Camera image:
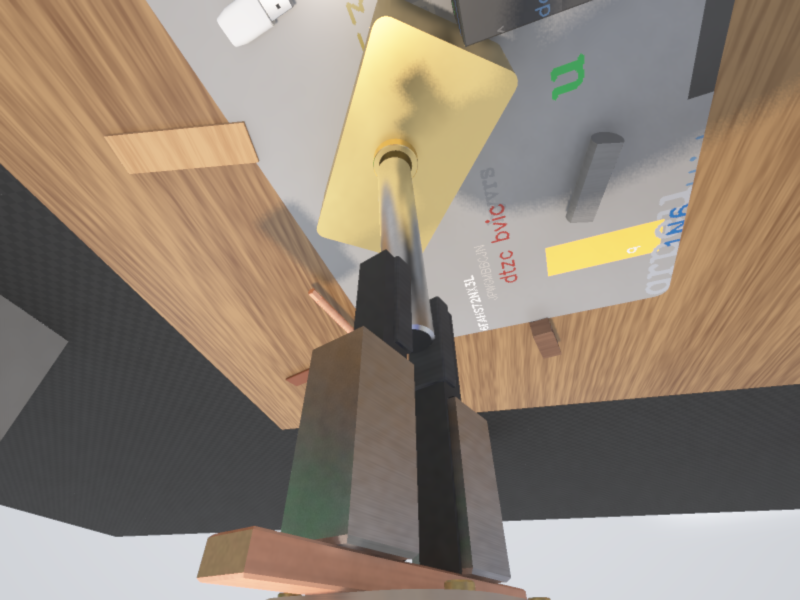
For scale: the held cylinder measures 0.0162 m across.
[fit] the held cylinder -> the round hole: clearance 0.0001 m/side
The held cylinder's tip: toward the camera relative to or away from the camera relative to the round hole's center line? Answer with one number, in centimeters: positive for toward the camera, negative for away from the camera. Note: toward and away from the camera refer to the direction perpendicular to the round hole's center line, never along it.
-0.11
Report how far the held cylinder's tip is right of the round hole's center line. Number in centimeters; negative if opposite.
-0.07
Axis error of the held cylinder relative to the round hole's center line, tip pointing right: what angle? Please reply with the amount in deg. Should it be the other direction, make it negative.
-3
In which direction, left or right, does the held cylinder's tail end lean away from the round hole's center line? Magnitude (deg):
3° right
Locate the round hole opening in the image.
(395, 166)
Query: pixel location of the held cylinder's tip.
(394, 171)
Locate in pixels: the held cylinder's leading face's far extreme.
(393, 184)
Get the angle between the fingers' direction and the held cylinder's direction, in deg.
4
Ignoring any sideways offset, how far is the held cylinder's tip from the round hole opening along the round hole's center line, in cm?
0.34 cm
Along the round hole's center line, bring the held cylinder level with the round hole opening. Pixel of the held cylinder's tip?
(394, 168)
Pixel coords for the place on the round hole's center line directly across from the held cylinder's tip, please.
(395, 169)
